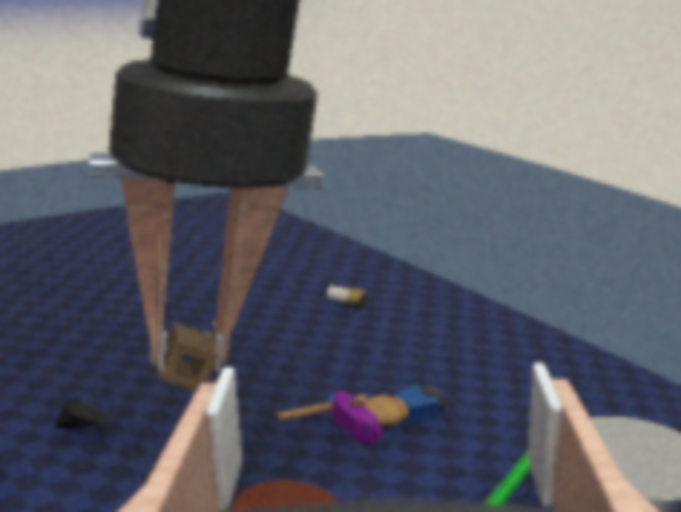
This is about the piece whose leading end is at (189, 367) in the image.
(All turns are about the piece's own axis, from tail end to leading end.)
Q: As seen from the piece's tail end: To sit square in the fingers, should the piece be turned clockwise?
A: yes
